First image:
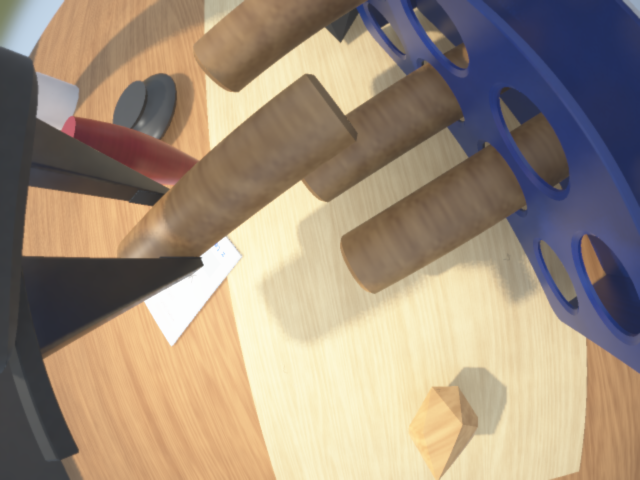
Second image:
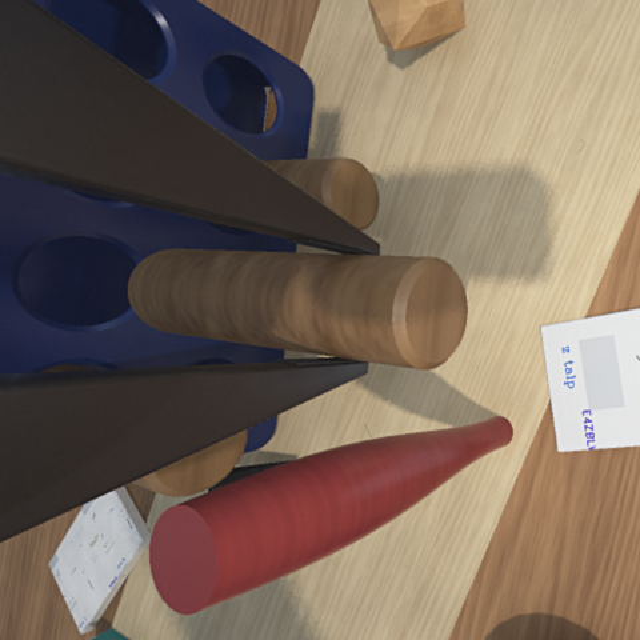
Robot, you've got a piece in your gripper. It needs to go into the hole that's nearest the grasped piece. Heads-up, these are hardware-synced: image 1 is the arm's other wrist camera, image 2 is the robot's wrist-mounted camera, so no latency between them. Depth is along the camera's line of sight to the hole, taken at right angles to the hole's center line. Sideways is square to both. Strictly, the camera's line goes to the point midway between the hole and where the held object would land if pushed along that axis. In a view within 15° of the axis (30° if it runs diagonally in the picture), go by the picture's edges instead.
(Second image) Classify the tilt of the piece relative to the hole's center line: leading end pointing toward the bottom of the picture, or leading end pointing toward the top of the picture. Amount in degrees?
Down, 1 degree

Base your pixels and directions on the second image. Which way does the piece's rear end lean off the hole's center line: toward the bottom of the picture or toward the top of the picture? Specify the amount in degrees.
Up, 1 degree

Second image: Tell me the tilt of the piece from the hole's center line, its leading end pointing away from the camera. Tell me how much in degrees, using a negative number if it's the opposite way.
1

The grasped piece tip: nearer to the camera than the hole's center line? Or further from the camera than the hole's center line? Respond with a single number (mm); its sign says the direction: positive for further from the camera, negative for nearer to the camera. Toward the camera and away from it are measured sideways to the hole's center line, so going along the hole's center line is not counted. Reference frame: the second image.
6

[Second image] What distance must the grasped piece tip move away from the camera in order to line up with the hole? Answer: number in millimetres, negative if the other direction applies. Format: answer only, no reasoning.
-6

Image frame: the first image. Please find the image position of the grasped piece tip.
(336, 103)

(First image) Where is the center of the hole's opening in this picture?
(433, 29)

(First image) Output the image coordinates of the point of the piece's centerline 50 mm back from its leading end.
(226, 188)

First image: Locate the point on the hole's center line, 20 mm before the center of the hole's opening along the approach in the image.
(382, 59)

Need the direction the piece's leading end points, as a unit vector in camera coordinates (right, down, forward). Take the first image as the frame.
[0.80, -0.52, -0.29]

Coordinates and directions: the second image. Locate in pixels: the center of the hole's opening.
(88, 281)

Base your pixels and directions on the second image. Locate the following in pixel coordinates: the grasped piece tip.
(178, 291)

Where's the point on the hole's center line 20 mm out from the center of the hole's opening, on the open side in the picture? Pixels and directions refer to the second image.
(120, 286)

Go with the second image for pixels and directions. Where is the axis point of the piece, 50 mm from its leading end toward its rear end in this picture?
(279, 300)

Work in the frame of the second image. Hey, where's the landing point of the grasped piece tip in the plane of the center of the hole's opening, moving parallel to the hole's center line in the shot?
(109, 282)

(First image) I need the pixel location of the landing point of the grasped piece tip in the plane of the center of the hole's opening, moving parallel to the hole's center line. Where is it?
(435, 41)

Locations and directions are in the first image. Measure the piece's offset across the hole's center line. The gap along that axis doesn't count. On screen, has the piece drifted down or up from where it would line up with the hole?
Down

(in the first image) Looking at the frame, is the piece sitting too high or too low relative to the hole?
Too low
